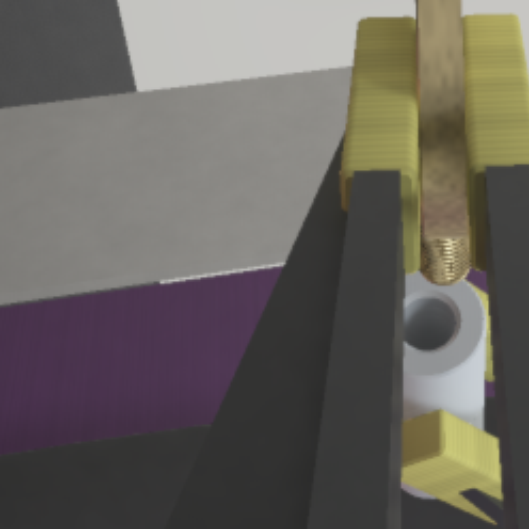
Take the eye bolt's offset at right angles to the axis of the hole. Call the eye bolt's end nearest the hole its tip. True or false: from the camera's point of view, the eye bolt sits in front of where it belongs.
False
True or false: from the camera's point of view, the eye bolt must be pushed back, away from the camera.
False
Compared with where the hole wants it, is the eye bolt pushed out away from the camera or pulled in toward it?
Pushed out
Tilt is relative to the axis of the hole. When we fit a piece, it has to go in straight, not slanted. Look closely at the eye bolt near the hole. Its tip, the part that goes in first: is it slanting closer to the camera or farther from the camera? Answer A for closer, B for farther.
B
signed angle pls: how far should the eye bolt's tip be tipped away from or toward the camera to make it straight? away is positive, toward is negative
-2°
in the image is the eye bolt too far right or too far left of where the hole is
too far right
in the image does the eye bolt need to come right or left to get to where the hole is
left
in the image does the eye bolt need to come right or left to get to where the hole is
left
